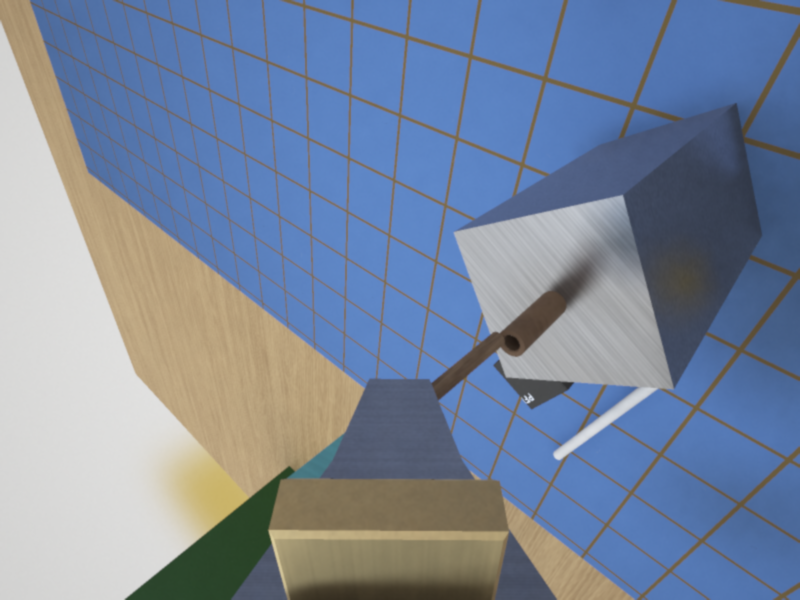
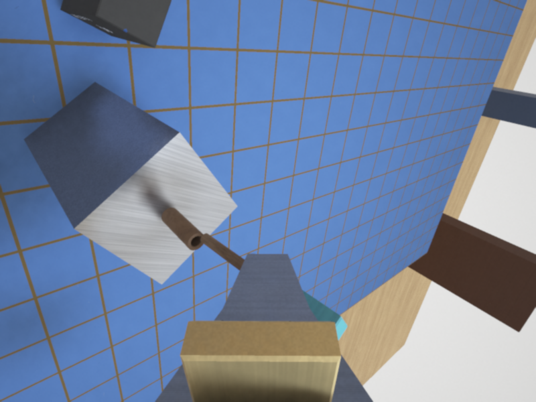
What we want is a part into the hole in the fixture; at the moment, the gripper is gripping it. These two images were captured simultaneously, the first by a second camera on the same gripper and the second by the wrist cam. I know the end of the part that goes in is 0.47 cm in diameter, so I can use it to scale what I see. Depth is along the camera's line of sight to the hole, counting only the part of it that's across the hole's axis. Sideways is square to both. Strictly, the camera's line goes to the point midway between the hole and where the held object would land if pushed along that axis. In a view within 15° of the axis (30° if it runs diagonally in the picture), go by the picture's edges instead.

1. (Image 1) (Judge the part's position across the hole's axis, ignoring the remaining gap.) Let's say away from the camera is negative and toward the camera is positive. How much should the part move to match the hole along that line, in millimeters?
+2.1 mm
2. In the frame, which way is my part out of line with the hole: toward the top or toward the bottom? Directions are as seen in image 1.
top
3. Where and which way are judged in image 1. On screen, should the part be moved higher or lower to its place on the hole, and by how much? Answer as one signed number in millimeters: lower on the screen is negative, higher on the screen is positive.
-3.5 mm
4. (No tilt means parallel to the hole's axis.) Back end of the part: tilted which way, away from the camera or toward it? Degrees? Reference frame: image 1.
Away from the camera, 5°
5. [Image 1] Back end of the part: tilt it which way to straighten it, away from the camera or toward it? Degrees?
Toward the camera, 5°
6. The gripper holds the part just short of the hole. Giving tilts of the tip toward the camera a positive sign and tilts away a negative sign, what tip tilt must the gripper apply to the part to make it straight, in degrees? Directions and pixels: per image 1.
-5°
